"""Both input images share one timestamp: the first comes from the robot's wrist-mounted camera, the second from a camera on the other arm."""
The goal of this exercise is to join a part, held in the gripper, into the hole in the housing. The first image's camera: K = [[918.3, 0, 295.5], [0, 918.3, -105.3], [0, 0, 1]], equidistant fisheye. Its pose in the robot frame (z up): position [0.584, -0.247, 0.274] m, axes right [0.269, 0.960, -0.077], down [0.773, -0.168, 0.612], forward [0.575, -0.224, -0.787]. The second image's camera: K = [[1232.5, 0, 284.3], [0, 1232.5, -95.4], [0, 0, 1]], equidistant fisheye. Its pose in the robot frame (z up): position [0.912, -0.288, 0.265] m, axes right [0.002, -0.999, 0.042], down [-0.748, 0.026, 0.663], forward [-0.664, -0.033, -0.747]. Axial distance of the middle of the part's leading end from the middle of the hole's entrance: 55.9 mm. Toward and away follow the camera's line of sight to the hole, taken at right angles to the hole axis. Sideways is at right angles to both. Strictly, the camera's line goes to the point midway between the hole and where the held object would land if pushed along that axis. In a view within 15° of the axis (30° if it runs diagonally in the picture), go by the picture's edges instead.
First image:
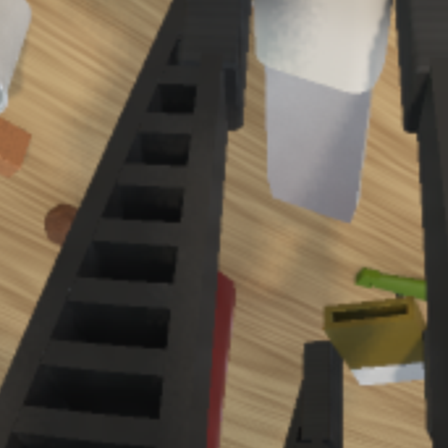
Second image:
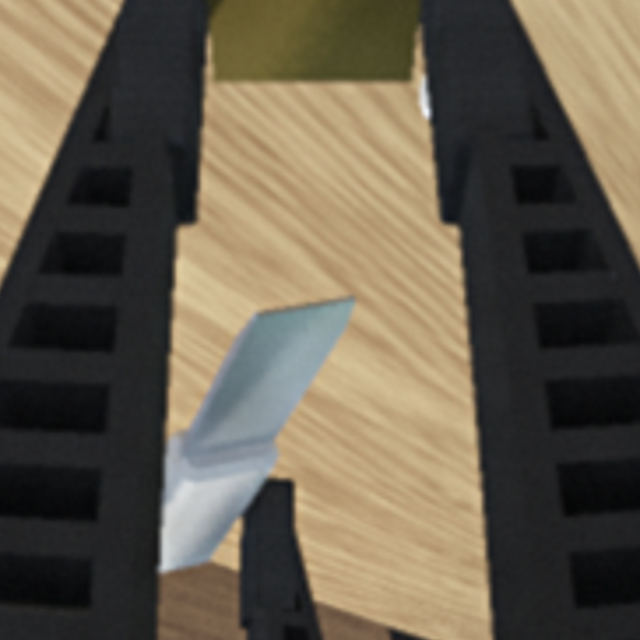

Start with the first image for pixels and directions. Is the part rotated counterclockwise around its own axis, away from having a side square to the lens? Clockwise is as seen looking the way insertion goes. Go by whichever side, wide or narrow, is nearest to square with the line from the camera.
No
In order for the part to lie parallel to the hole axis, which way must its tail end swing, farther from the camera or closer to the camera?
Farther
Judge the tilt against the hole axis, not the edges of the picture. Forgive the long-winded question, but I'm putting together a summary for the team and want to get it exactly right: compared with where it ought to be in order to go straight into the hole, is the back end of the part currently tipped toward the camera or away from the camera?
Toward
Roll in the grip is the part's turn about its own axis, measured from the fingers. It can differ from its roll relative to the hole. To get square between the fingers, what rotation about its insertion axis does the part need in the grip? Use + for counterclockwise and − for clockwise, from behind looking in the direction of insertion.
20.6°
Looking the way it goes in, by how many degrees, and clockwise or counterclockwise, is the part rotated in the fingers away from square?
It's rotated 20.6° clockwise away from square.
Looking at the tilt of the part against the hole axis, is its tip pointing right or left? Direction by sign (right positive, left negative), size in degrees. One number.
-14.4
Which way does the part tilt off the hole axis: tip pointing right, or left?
Left
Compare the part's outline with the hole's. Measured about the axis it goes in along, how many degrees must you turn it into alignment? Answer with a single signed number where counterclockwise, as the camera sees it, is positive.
+20.6 degrees
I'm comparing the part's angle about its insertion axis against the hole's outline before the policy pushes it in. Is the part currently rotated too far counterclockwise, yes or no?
No.
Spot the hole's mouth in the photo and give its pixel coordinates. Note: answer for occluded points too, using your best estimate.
(368, 313)
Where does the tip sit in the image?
(312, 208)
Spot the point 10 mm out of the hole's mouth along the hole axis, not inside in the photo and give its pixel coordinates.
(360, 297)
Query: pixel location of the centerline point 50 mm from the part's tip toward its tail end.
(319, 63)
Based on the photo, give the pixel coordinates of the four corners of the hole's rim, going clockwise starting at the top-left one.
(330, 312), (406, 303), (407, 313), (330, 321)
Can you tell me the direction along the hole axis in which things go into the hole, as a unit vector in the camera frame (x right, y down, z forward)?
[0.27, 0.75, 0.61]
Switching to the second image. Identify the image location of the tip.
(306, 305)
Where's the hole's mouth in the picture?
(312, 62)
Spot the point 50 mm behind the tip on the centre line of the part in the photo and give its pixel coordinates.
(227, 444)
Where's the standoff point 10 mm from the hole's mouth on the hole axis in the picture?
(311, 115)
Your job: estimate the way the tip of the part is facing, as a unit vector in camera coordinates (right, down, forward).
[0.28, -0.76, -0.58]
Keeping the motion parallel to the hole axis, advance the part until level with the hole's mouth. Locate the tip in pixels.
(312, 62)
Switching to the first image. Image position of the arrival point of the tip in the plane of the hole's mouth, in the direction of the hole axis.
(368, 313)
